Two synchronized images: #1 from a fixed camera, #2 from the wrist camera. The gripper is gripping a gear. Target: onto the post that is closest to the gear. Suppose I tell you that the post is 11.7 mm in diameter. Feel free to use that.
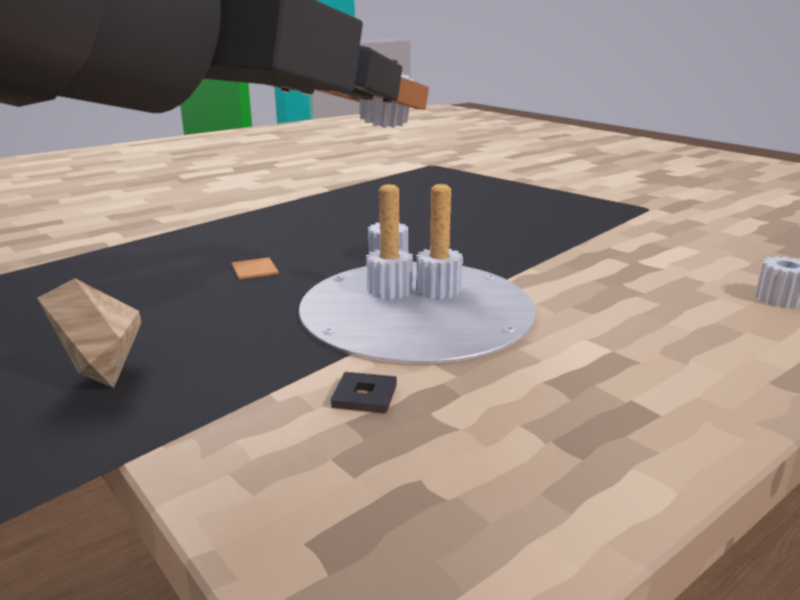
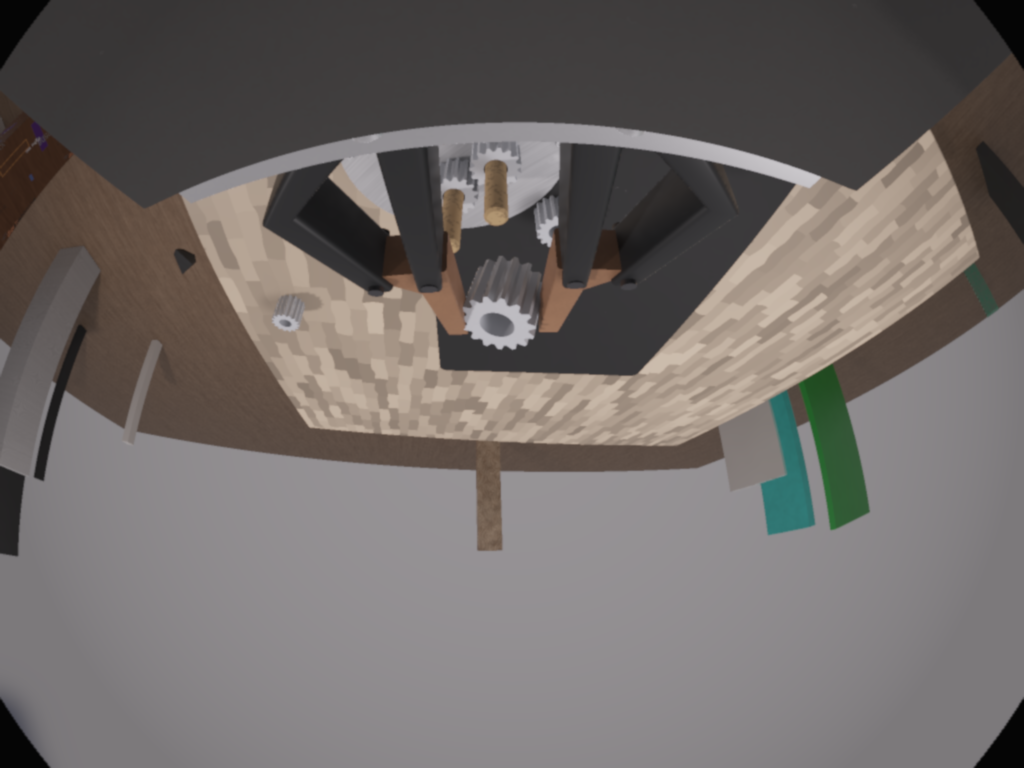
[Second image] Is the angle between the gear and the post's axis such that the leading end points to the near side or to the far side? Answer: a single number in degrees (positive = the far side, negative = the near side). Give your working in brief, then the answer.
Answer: Leading end at (510, 283)
20 mm back along its center line: (498, 319)
If it were straight, that would be at (511, 324)
The difference has a component of 3.8 px to the near side
At about 1.51 px/mm, that's 3.8 / 1.51 = 2.5 mm
Its back end leans asin(2.5 / 20) = 7° that way, so its leading end points to the far side
=> 7
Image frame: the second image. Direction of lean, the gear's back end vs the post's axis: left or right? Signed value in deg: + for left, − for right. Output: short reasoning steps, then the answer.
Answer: Leading end at (510, 283)
20 mm back along its center line: (498, 319)
If it were straight, that would be at (511, 324)
The difference has a component of 12.8 px left
At about 2.68 px/mm, that's 12.8 / 2.68 = 4.8 mm
Its back end leans asin(4.8 / 20) = 14° that way, so its leading end points right
=> 14
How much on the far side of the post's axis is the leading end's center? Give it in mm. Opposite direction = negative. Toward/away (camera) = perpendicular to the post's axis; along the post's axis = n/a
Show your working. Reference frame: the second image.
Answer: The second image: leading end at (510, 283), post at (496, 218)
The first image: leading end at (383, 117), post at (389, 186)
Let g be the gap along the axis, d the offset away from the second image's camera, and s the offset to the right in the second image
s ≈ 5.2 mm
In the second image it looks 26.6 mm out along the axis: 0.64 g + 0.77 d - 0.02 s = 26.6
In the first image it looks 39.0 mm out along the axis: 0.97 g + 0.2 d + 0.15 s = 39.0
Solving: g = 38.9 mm, d = 2.3 mm
=> 2.3
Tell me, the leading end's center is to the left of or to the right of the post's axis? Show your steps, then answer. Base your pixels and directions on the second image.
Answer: Leading end at (510, 283), post at (496, 218)
Gap along the axis ≈ 39.0 mm
Pushed straight on, it lands at (507, 221)
Its miss has a component of 11.2 px right
Scale that way ≈ 2.15 px/mm
Offset = 11.2 / 2.15 = 5.2 mm
=> right
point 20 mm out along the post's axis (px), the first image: (388, 152)
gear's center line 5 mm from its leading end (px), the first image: (384, 109)
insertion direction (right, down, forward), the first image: [0.00, 0.91, 0.41]
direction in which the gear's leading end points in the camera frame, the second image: [0.21, -0.83, 0.52]
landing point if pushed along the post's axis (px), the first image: (384, 184)
